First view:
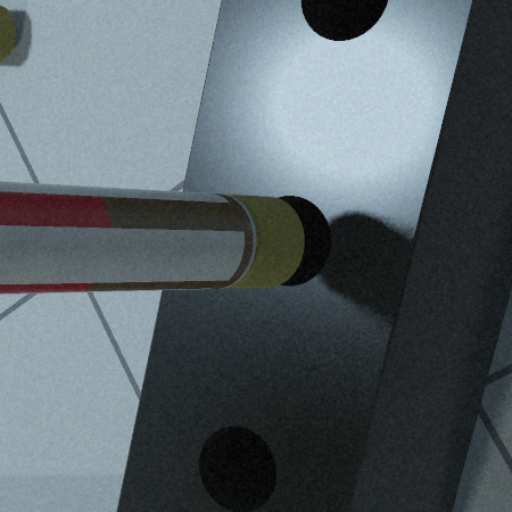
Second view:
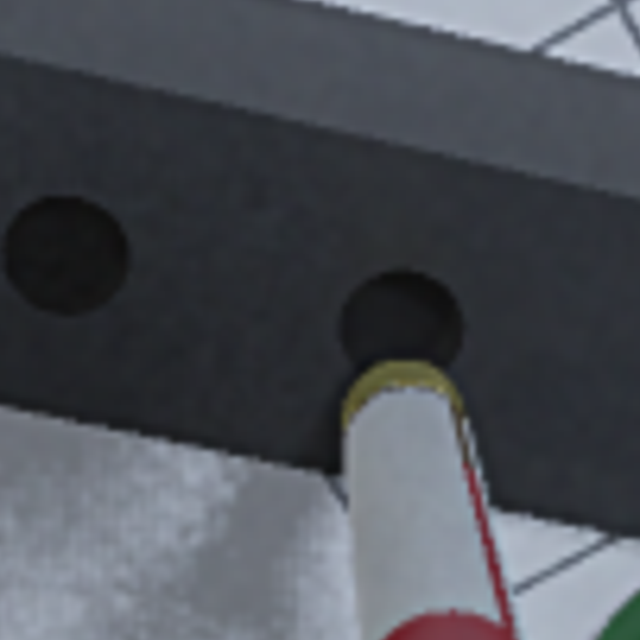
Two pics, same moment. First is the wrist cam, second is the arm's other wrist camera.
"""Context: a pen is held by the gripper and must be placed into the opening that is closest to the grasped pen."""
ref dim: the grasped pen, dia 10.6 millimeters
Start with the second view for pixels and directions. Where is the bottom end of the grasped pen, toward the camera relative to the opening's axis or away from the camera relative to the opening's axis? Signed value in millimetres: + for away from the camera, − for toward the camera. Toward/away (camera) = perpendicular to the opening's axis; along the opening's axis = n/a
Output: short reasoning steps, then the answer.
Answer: The second view: leading end at [403, 416], opening at [401, 329]
The first view: leading end at [271, 242], opening at [288, 241]
Let g be the gap along the axis, d the offset away from the second view's camera, and s the offset to the right in the second view
s ≈ -0.2 mm
In the second view it looks 7.7 mm out along the axis: 0.36 g + 0.93 d = 7.7
In the first view it looks 1.9 mm out along the axis: 0.44 g - 0.9 d + 0.03 s = 1.9
Solving: g = 11.9 mm, d = 3.7 mm
=> +3.7

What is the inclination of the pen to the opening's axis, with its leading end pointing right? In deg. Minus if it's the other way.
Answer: -2

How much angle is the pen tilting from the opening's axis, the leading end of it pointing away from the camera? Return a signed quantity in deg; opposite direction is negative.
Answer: +10
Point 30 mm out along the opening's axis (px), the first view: [162, 243]
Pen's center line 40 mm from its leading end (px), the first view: [14, 238]
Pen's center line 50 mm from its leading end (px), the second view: [430, 584]
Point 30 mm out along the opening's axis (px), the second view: [408, 465]
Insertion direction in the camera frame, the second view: [-0.04, -0.41, 0.91]
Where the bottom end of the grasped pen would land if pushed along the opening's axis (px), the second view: [400, 366]
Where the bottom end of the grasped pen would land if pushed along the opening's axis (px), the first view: [315, 241]

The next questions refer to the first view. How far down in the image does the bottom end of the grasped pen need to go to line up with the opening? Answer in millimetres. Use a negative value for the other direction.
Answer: -0.1

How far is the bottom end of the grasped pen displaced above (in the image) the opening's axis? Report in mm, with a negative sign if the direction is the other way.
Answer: -0.1
